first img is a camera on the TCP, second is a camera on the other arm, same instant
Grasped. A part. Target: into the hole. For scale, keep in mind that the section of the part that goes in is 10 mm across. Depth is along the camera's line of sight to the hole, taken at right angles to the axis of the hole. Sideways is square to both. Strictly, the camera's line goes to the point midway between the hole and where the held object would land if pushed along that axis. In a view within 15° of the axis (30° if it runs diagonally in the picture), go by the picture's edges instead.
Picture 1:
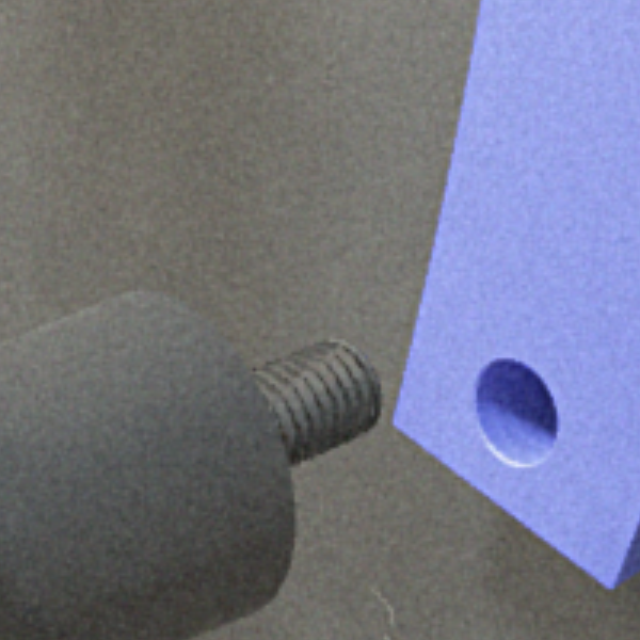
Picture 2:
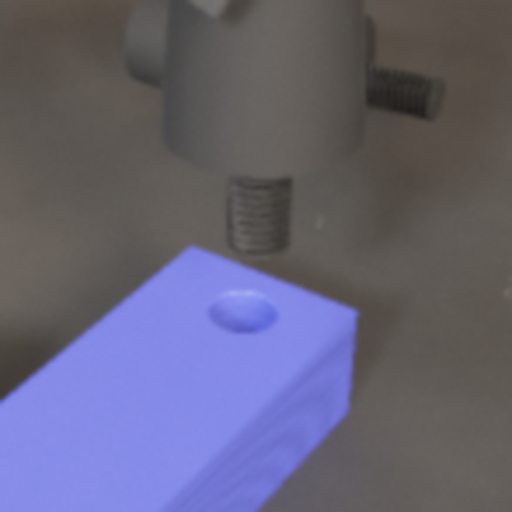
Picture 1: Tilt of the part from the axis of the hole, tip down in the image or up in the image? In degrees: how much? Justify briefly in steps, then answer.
Tip at (347, 385)
30 mm back along its center line: (86, 494)
If it were straight, that would be at (82, 482)
The difference has a component of 12.9 px down in the image
At about 11.92 px/mm, that's 12.9 / 11.92 = 1.1 mm
Its rear end leans asin(1.1 / 30) = 2° that way, so its tip points up in the image
So: 2 degrees up
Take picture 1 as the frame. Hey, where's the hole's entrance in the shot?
(514, 413)
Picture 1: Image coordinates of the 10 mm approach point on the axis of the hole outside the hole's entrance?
(449, 443)
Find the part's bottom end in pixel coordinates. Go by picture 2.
(258, 244)
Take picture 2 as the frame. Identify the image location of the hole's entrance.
(242, 311)
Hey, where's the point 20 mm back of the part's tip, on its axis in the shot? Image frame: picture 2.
(261, 130)
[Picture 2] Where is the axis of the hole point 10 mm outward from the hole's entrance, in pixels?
(244, 263)
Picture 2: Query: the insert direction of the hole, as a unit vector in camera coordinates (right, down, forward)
[0.05, 0.83, 0.56]
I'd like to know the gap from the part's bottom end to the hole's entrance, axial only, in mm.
19.9
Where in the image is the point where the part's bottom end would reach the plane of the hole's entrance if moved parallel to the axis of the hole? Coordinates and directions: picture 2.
(253, 345)
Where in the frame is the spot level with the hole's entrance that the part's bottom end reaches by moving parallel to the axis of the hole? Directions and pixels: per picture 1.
(484, 331)
